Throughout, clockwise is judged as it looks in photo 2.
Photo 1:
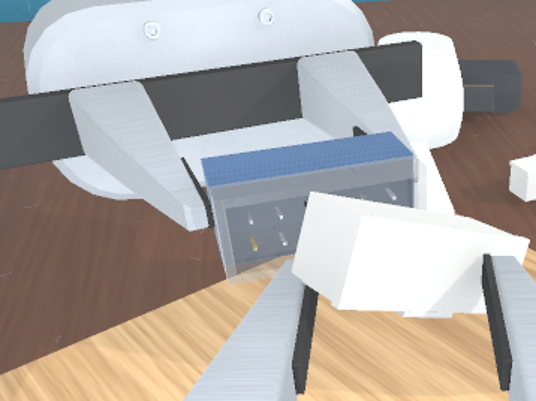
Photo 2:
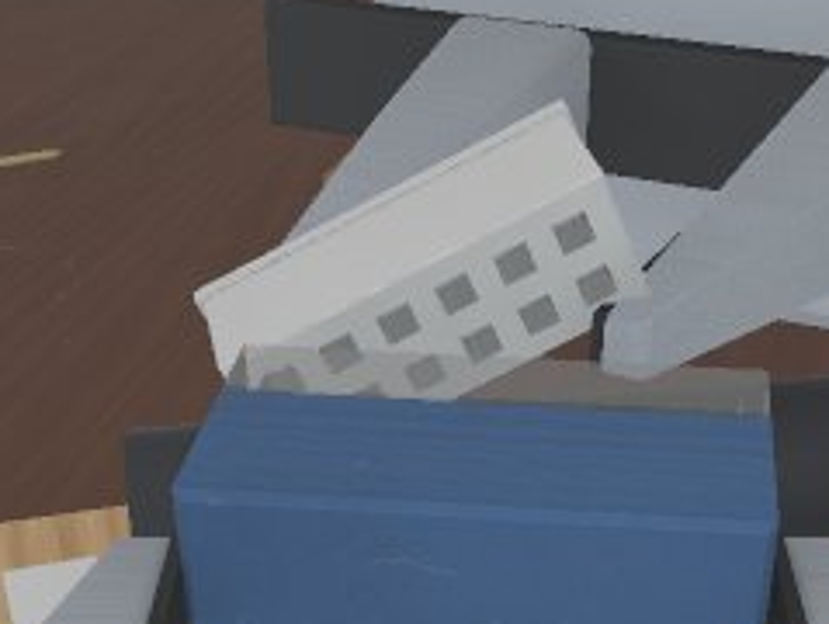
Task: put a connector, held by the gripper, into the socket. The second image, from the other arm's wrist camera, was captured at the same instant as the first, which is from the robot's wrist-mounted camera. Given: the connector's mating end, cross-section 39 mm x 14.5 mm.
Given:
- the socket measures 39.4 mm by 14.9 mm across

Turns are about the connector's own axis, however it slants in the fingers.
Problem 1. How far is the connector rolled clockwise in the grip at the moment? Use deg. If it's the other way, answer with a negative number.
-21
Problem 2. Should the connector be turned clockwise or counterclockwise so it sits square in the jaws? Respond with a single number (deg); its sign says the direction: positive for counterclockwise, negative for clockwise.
-21
